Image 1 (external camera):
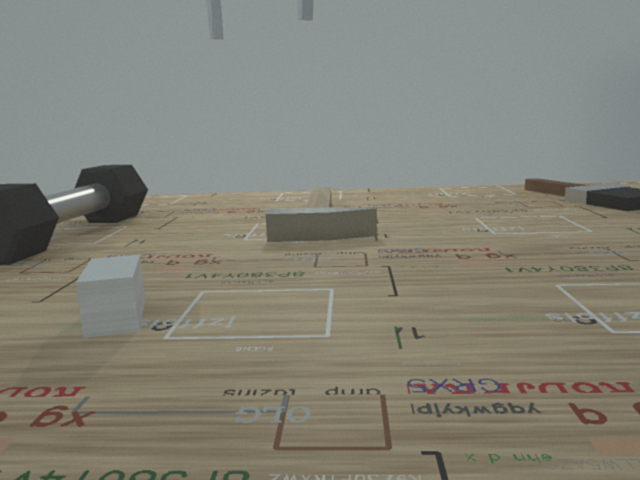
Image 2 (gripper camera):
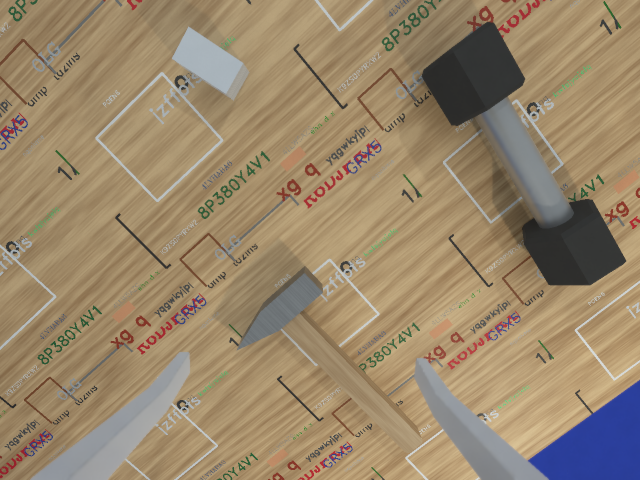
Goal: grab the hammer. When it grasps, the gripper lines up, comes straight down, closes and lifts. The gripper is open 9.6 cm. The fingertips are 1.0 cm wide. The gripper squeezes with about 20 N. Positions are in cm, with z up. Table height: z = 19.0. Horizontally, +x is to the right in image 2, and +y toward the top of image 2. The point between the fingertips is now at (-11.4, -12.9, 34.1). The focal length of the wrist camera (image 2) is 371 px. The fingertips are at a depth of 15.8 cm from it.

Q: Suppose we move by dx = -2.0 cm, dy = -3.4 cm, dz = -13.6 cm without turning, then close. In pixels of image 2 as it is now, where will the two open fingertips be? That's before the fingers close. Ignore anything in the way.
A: (221, 313) and (341, 317)

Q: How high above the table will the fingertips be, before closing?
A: 1.5 cm

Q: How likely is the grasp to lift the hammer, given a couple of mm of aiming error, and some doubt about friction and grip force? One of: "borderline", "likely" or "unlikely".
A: likely

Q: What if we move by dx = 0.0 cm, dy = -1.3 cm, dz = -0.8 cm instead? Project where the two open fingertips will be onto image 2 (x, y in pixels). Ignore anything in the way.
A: (197, 381) and (409, 386)

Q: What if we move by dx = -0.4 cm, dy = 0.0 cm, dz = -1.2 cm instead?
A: (189, 349) and (399, 354)

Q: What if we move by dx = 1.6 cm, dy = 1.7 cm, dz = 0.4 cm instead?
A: (224, 330) and (459, 336)

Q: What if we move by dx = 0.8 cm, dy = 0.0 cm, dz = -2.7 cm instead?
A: (222, 334) and (415, 339)

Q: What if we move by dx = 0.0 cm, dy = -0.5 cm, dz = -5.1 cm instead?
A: (219, 324) and (389, 329)

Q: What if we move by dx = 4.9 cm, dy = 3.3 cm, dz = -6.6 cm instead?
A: (307, 251) and (469, 257)

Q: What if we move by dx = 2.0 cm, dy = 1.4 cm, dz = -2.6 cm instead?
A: (246, 307) and (441, 313)

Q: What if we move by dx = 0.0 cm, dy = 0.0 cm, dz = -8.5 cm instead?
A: (231, 294) and (379, 299)
